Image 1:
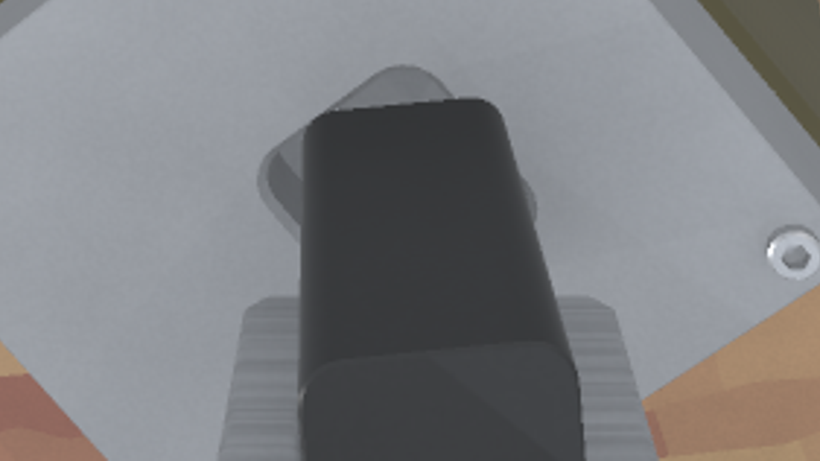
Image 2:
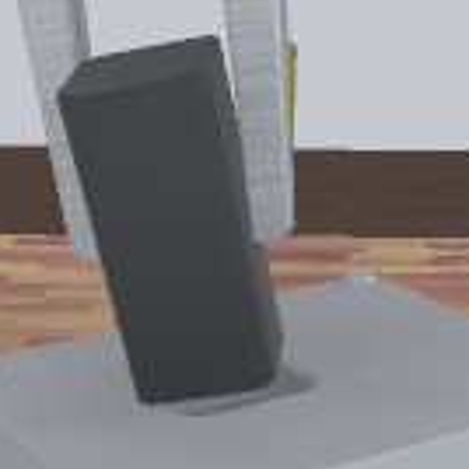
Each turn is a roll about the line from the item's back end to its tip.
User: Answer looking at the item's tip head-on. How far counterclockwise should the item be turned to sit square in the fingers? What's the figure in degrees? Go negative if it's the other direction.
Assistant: 5.1
